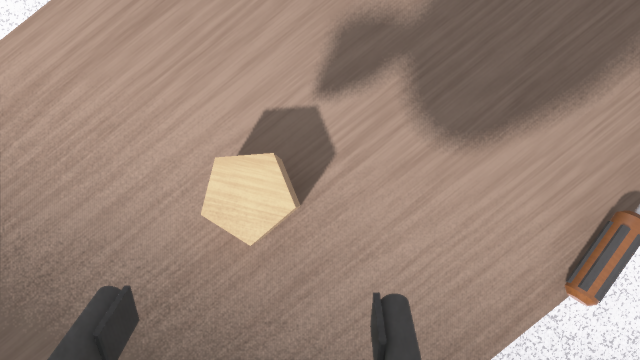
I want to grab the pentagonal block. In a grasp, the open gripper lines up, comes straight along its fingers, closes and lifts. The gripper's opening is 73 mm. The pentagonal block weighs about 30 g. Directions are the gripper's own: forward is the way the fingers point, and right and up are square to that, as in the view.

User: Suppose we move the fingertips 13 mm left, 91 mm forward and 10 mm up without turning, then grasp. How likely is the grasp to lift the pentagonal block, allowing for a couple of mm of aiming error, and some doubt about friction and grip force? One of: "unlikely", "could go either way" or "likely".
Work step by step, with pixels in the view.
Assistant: Open fingertips: (185, 153) and (332, 156)
Their height above the table: 33 mm
Way in: clear.
The fingers overlap it by 5 mm from their tips.
Width at the pads: 33 mm
Once gripped, the pads press on it about 20° from head-on.
Weight: about 30 g
Center of mass: (253, 195)
The pads can hold that.
Answer: likely
